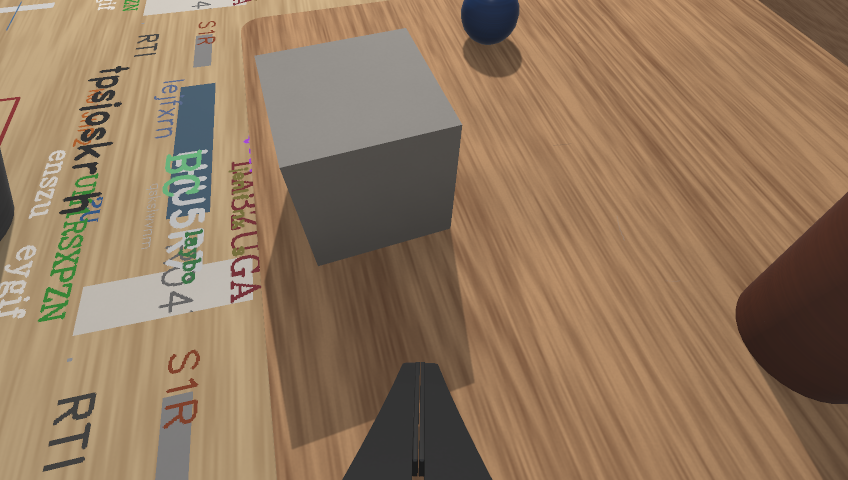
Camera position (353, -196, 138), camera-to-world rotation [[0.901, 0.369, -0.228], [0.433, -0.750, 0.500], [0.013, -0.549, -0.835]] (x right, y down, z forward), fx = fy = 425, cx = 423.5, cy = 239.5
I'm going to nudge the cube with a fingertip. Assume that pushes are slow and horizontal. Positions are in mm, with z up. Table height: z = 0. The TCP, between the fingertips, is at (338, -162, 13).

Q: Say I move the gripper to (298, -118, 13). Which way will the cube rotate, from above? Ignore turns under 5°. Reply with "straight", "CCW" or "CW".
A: straight

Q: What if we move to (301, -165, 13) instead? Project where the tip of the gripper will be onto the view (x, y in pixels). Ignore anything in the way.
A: (309, 325)

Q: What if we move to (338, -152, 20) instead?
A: (438, 329)
